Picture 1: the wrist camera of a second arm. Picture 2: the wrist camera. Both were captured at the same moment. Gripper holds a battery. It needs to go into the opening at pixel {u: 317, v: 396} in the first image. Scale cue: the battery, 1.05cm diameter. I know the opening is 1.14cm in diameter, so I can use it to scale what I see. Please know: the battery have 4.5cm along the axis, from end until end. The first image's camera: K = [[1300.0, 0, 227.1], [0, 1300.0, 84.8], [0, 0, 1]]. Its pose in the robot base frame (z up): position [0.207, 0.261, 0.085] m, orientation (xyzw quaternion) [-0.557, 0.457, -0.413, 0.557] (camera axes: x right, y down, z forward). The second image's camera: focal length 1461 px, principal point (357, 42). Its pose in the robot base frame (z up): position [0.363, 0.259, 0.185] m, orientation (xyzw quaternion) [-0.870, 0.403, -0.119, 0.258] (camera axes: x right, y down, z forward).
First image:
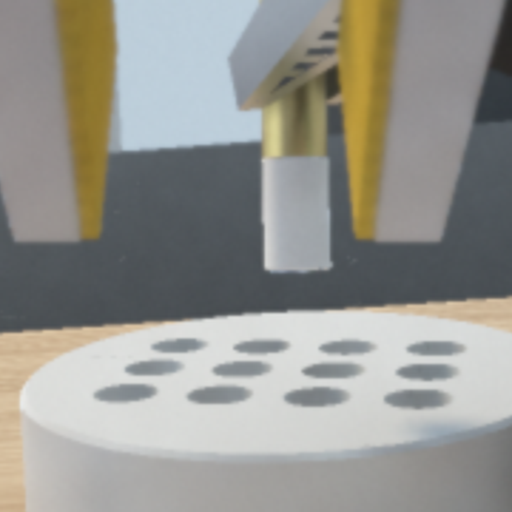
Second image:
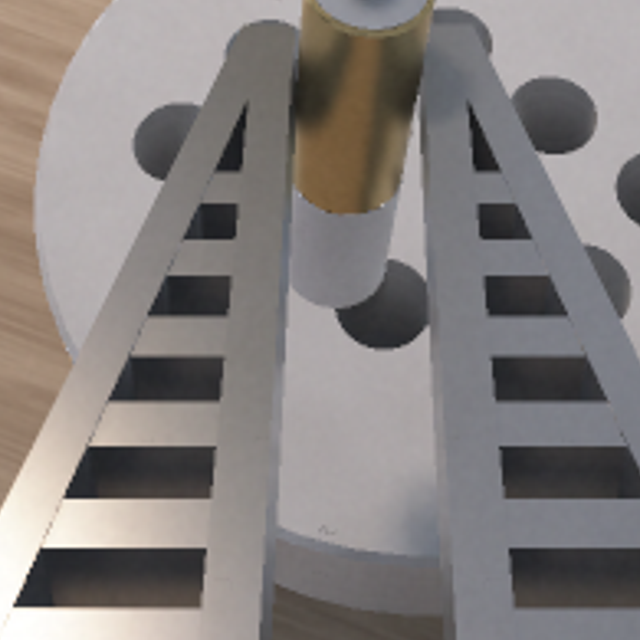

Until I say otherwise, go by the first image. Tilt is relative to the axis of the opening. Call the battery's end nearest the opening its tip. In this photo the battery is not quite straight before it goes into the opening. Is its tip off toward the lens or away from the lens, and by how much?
Toward the lens, 7°
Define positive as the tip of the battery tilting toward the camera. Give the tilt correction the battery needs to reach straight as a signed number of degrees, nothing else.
-7
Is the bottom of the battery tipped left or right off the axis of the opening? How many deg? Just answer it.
1 degree left
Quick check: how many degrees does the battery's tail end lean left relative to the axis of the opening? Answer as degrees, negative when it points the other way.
-1
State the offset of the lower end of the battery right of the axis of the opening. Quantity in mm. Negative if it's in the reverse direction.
-2.2
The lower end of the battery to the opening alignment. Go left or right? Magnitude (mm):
2.2 mm right
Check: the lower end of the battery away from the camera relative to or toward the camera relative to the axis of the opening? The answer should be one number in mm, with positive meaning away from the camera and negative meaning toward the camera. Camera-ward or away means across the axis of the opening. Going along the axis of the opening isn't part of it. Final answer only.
-7.2
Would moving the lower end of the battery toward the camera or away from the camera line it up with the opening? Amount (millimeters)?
7.2 mm away
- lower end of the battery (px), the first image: (297, 269)
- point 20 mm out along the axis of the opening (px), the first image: (311, 276)
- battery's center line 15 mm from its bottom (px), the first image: (295, 175)
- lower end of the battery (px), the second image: (333, 264)
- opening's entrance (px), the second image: (383, 303)
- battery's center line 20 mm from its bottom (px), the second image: (348, 153)
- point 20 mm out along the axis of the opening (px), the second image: (386, 228)
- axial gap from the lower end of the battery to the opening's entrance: 22.6 mm
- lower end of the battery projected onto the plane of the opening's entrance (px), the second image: (336, 345)
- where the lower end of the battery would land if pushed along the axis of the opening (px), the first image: (304, 409)
